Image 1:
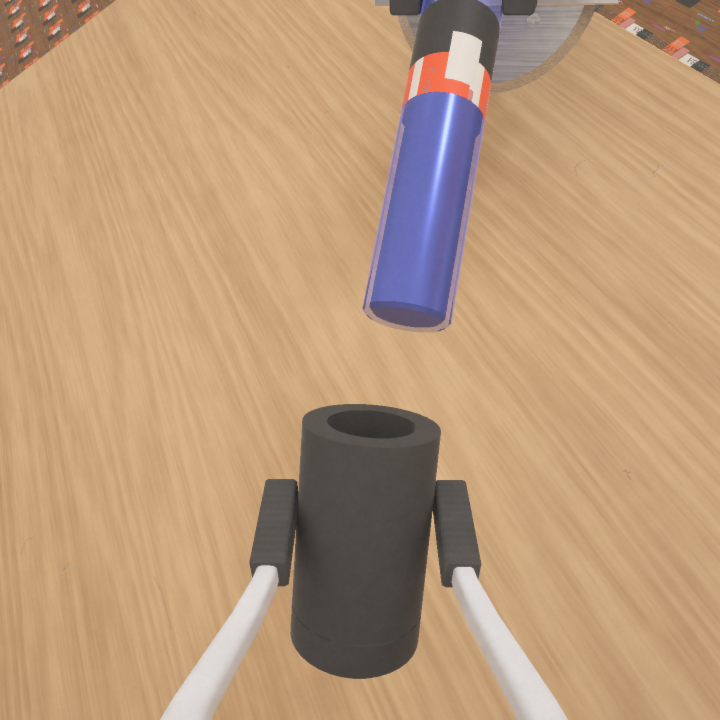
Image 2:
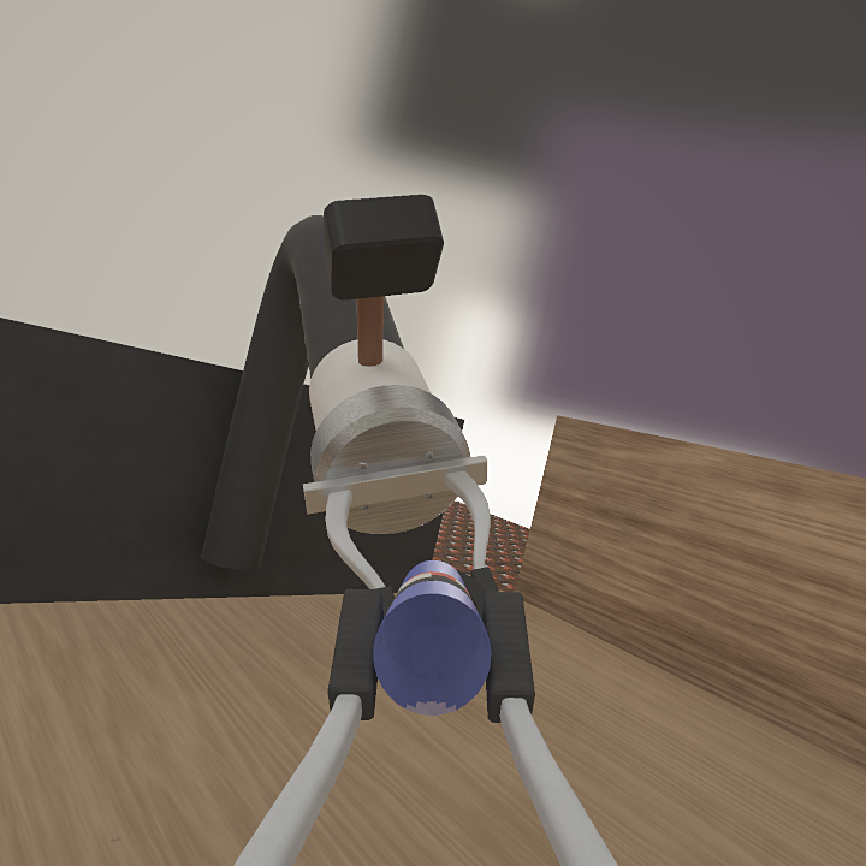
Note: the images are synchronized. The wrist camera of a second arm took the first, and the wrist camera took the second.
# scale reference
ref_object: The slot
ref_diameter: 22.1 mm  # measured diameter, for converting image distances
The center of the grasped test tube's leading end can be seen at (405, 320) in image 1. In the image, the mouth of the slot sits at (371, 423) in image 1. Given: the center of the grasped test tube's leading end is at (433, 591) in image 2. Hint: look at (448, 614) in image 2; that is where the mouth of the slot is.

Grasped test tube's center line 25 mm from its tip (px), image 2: (433, 600)
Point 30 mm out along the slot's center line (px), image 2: (452, 590)
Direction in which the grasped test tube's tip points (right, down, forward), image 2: [0.00, 0.13, 0.99]
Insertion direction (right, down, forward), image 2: [-0.03, 0.50, 0.86]
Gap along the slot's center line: 26.3 mm
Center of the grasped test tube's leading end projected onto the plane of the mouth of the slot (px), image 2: (431, 612)
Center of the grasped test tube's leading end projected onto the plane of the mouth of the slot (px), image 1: (395, 427)
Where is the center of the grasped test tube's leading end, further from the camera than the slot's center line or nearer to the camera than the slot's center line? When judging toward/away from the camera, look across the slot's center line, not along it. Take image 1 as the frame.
Nearer
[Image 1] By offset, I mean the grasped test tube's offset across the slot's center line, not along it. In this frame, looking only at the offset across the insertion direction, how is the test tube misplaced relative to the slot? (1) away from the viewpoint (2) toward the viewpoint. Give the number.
2
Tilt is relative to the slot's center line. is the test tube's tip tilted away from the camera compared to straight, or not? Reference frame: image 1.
no
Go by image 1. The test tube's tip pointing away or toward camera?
toward
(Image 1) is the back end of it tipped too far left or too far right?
right
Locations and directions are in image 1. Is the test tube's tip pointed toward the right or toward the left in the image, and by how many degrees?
Toward the left, 5.4°
